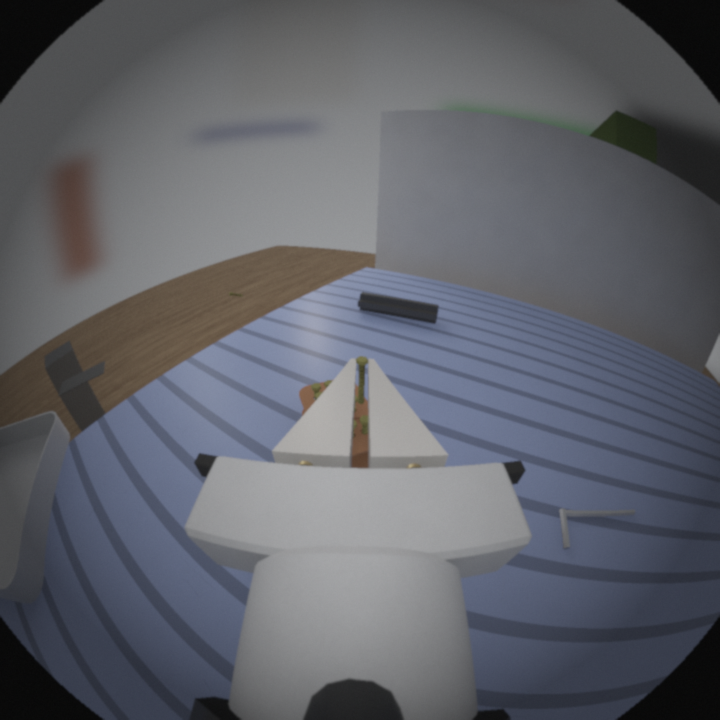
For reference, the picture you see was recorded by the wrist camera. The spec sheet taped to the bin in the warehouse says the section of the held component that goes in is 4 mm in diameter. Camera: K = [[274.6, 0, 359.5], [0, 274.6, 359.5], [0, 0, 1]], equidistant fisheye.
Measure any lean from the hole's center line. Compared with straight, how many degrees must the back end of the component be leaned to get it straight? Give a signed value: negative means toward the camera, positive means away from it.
-4°
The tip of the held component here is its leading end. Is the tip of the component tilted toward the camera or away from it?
toward
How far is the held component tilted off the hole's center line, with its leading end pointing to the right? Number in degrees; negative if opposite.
+1
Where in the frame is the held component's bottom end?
[361, 402]
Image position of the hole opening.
[358, 420]
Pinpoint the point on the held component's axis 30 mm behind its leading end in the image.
[362, 360]
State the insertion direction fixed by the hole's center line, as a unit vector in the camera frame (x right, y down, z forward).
[-0.03, 0.84, 0.55]
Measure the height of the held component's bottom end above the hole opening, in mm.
13.9 mm
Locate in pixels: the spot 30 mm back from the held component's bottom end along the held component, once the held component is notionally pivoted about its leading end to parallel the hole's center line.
[362, 362]
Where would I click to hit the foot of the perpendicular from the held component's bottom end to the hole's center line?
[358, 404]
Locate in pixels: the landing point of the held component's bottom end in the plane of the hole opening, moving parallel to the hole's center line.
[360, 418]
